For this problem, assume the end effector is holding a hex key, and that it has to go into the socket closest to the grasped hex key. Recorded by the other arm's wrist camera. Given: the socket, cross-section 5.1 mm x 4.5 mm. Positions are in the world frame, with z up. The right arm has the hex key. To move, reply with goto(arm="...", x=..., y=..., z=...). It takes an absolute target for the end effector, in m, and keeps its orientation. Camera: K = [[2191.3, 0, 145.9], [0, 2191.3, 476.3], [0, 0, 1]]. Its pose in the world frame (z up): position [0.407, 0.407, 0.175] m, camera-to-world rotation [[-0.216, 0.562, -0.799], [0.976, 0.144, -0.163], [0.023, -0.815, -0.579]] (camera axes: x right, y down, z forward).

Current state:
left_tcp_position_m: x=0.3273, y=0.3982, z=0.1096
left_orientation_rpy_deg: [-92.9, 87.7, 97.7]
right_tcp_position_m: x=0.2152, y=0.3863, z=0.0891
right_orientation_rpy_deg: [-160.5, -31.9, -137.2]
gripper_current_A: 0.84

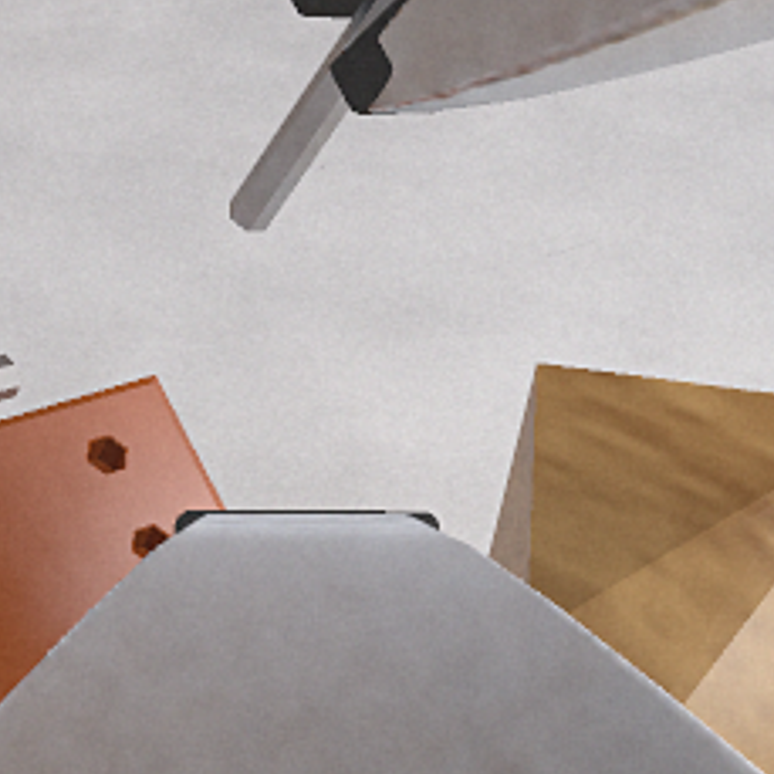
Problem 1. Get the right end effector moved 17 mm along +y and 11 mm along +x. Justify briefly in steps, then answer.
Now at x=0.2152, y=0.3863, z=0.0891
Move by x=0.0110, y=0.0170, z=0.0000
x: 0.2152 + 0.0110 = 0.2262
y: 0.3863 + 0.0170 = 0.4033
z: 0.0891 + 0.0000 = 0.0891
Answer: goto(arm="right", x=0.2262, y=0.4033, z=0.0891)
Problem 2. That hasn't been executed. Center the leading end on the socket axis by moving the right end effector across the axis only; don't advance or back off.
goto(arm="right", x=0.2171, y=0.3844, z=0.0891)
